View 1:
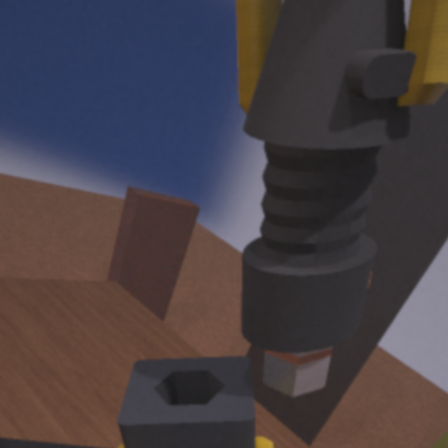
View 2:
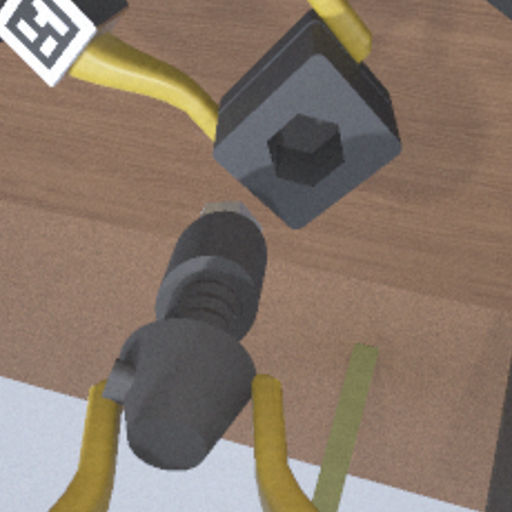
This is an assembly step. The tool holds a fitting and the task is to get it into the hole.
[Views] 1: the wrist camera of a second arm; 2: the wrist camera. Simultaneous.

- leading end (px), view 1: x=293, y=375
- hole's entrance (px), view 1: x=189, y=386
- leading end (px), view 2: x=228, y=227
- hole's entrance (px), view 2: x=306, y=151
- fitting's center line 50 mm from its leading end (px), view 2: x=184, y=382
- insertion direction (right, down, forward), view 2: [0.06, -0.75, 0.66]
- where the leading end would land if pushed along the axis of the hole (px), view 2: x=228, y=225
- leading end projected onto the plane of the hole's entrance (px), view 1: x=293, y=379
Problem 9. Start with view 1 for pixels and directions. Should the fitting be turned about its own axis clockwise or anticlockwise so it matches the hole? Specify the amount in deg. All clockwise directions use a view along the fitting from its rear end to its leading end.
clockwise, 23°
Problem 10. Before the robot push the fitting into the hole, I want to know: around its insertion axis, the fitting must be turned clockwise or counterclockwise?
Clockwise
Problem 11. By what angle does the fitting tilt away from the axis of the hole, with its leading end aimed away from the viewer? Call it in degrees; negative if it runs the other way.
6
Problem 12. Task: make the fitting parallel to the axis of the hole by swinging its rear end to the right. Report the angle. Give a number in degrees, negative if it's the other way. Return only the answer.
-2
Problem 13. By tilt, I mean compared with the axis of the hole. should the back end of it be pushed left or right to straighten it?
left
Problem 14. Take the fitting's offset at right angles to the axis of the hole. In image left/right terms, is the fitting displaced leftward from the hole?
No
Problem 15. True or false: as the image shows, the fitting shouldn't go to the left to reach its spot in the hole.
False
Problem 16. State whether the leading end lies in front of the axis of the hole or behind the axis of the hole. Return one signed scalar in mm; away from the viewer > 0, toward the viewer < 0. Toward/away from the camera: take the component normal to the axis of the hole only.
2
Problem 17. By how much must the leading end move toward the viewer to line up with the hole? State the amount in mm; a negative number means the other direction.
2
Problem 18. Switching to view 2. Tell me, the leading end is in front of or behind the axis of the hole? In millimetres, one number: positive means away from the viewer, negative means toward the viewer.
19
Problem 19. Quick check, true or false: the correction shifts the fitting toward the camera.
True
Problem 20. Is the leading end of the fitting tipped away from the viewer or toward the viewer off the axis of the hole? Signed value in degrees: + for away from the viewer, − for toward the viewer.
4
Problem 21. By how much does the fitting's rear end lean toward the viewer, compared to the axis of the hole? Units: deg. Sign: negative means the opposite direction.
4
